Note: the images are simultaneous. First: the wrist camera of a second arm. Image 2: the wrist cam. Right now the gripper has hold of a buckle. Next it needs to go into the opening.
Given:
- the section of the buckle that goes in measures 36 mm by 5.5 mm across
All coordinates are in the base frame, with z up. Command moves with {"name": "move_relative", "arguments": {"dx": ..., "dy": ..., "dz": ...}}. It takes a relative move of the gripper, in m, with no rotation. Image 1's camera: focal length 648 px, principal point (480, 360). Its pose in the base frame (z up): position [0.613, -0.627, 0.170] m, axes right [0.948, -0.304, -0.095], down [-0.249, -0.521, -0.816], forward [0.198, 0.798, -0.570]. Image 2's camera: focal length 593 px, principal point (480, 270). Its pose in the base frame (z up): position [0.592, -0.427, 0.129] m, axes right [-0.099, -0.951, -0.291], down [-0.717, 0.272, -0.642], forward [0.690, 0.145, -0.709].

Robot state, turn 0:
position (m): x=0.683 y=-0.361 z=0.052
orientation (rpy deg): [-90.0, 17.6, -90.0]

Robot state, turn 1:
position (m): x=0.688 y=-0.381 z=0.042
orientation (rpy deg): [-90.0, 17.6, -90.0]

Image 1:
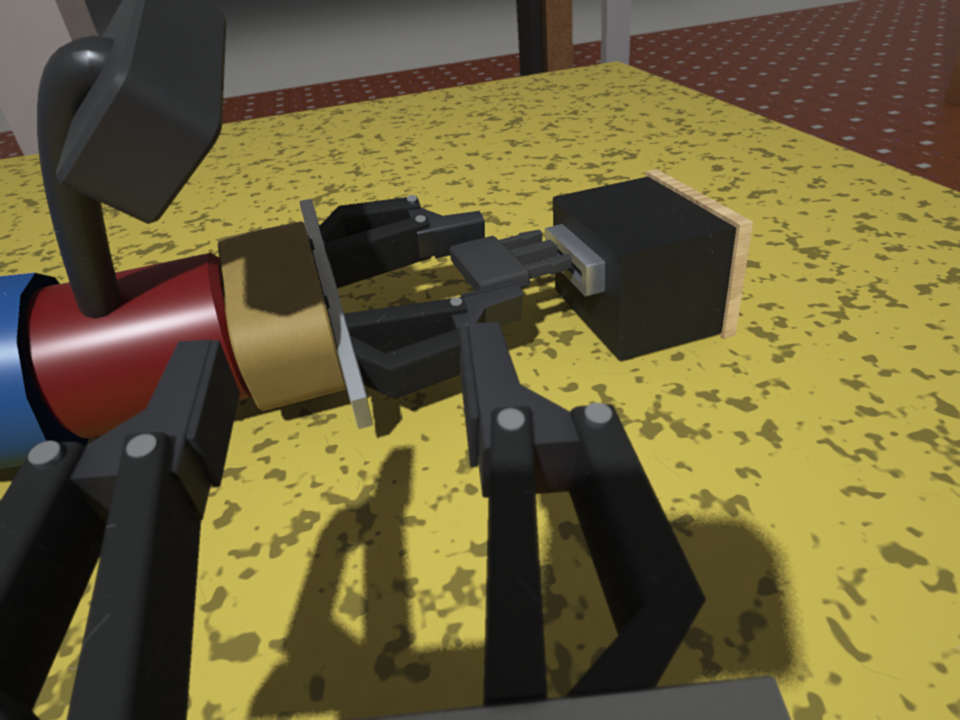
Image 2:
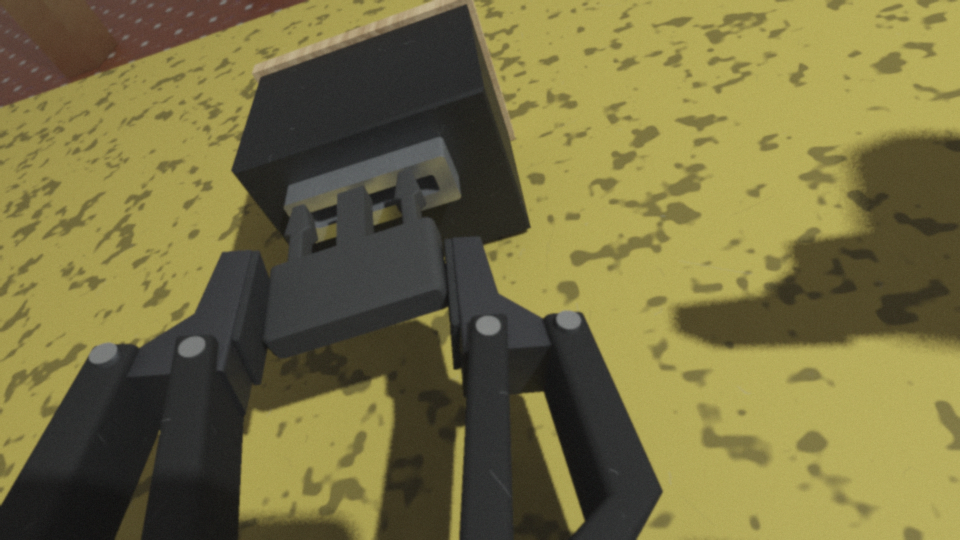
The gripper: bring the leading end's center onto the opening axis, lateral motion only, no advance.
{"name": "move_relative", "arguments": {"dx": 0.000, "dy": -0.002, "dz": -0.006}}

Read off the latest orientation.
[-90.0, 17.6, -90.0]
